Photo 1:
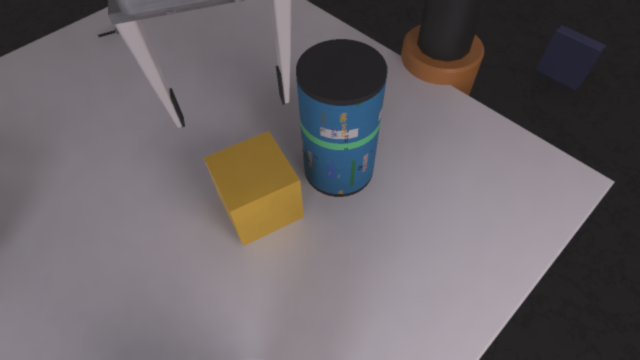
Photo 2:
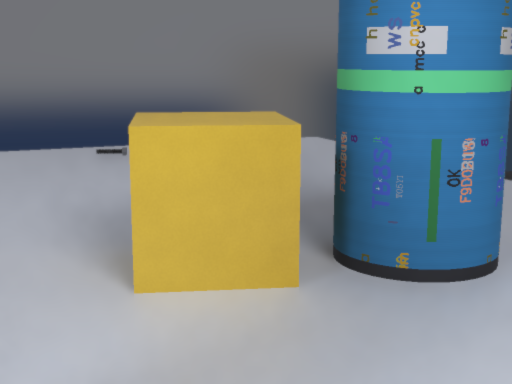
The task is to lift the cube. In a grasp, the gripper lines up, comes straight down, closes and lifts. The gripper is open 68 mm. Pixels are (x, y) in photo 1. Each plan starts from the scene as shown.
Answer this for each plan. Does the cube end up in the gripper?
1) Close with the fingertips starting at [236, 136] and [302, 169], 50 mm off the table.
No
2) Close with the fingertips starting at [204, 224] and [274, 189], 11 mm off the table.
No
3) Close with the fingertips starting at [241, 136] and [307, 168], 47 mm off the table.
No
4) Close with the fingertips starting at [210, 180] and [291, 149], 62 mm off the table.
No
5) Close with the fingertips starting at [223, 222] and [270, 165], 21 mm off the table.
No
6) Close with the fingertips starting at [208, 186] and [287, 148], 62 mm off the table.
No
